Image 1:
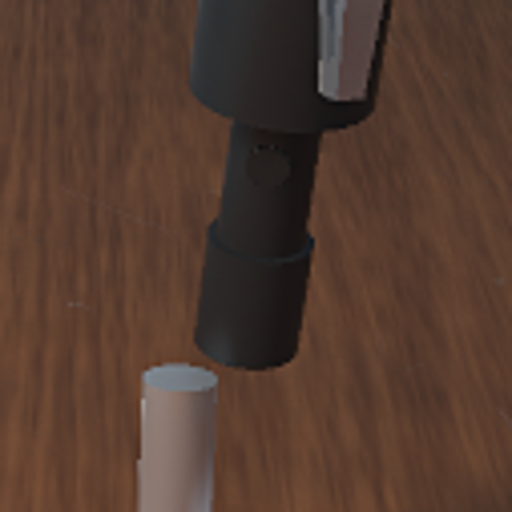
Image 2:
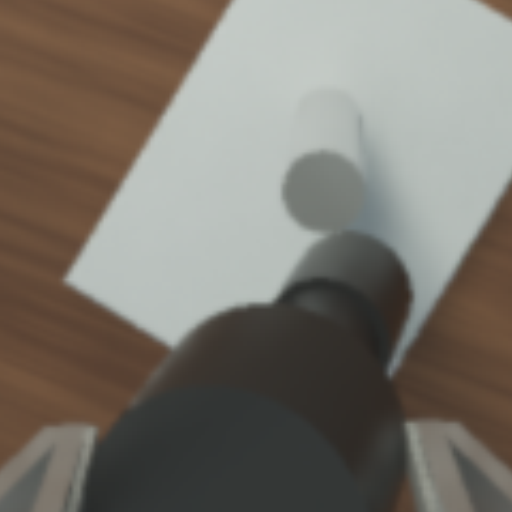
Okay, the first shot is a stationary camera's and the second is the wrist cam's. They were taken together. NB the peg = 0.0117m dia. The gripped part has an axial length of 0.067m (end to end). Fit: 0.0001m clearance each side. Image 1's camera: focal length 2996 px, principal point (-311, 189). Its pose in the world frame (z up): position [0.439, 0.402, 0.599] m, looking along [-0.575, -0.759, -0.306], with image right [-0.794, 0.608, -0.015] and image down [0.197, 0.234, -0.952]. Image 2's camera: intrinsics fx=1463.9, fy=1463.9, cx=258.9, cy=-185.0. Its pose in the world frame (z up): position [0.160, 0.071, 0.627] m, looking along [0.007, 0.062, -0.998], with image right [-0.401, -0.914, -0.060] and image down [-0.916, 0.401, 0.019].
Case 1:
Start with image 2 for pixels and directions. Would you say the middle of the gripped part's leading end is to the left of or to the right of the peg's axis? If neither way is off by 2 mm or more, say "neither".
right
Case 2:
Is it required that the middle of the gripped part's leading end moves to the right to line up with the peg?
no
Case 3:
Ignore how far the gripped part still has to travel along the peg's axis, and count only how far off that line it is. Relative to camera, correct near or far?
Near
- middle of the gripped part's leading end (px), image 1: (245, 344)
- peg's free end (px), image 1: (180, 378)
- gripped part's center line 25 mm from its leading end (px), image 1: (265, 207)
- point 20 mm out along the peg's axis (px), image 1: (184, 258)
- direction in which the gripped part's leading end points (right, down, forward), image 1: [-0.04, 0.88, 0.47]
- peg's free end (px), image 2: (323, 191)
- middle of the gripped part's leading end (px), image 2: (352, 290)
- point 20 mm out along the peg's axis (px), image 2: (320, 235)
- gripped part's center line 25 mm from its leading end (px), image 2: (315, 361)
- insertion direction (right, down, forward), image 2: [0.06, -0.02, 1.00]
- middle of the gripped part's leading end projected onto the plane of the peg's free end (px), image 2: (352, 283)
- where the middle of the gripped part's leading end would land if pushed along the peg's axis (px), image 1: (244, 361)
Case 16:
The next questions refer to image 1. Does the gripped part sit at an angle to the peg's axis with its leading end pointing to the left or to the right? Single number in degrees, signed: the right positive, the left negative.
-4.7
